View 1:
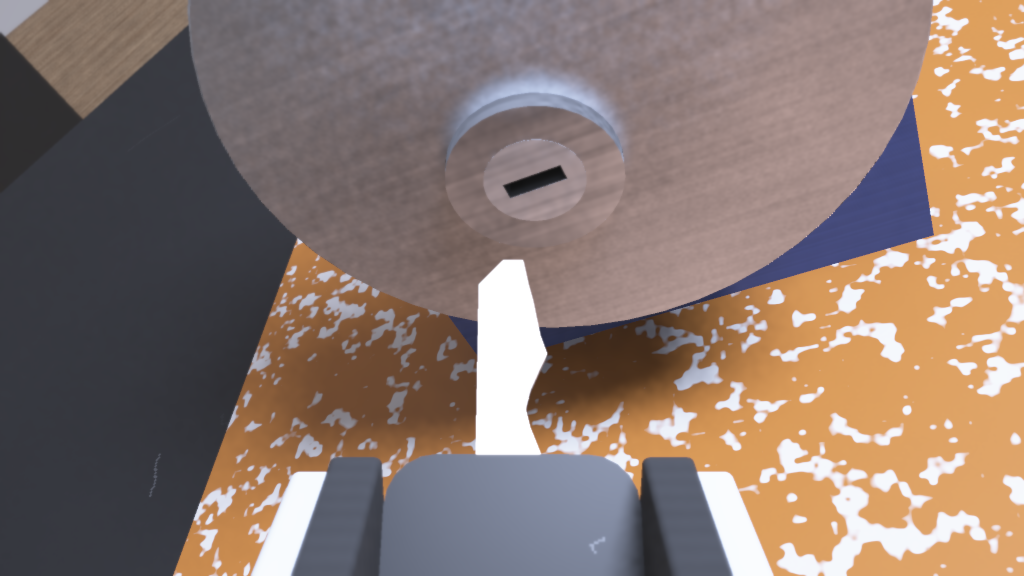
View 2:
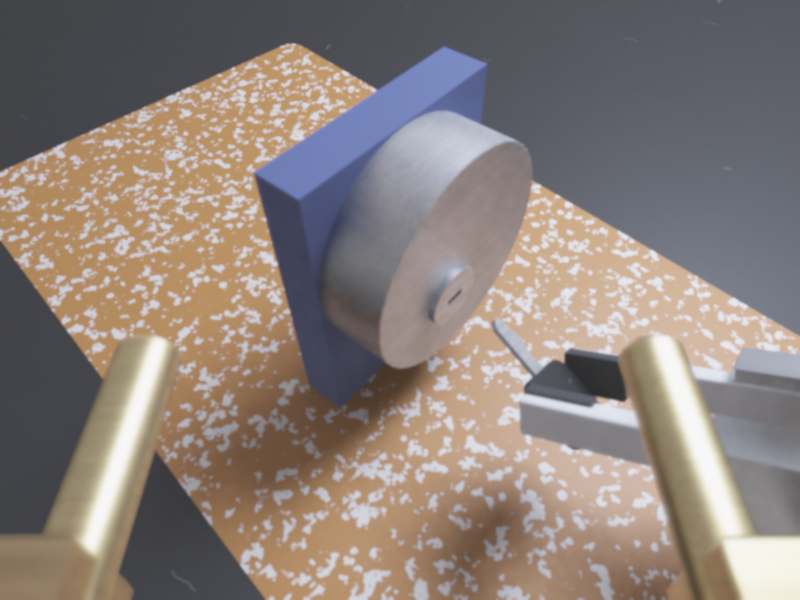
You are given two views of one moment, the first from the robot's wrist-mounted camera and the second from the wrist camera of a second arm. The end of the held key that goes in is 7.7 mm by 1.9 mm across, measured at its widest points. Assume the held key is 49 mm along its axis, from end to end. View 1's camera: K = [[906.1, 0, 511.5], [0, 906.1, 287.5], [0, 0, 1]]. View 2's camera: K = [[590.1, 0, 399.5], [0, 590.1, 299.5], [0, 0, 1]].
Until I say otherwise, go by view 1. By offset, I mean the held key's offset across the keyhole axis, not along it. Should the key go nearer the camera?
No
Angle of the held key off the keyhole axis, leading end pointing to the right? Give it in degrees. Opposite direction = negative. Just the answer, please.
+1
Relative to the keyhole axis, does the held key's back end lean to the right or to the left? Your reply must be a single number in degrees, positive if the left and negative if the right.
+1
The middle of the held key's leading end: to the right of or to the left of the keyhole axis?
left
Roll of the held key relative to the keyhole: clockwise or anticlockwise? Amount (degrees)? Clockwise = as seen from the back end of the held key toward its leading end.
24° clockwise
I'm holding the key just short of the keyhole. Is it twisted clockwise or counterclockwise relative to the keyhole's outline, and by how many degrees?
Clockwise, 24 degrees.
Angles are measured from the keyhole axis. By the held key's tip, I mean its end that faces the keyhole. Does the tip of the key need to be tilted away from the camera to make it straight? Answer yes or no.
yes
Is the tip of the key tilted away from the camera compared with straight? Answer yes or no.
no
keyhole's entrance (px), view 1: [534, 181]
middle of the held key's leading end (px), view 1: [512, 264]
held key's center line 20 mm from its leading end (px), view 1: [512, 432]
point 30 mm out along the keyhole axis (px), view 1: [539, 355]
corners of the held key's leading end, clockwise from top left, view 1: [502, 260], [522, 260], [522, 267], [503, 267]
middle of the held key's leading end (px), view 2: [494, 319]
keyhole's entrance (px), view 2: [454, 296]
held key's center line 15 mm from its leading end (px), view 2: [523, 353]
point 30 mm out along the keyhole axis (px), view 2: [525, 340]
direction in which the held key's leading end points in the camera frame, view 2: [-0.62, -0.76, 0.20]
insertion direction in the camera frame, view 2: [-0.77, -0.49, 0.41]
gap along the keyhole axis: 18 mm
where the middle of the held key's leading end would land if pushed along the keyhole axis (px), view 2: [452, 294]
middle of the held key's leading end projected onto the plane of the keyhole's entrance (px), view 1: [512, 168]
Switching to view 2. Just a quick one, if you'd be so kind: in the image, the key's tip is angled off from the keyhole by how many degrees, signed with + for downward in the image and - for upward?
-18°
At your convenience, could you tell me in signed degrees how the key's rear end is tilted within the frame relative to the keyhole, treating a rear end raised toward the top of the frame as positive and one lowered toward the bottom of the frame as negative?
-18°
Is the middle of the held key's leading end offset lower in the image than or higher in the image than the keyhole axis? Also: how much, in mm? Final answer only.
0 mm
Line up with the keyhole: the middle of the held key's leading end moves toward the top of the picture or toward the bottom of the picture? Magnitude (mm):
0 mm
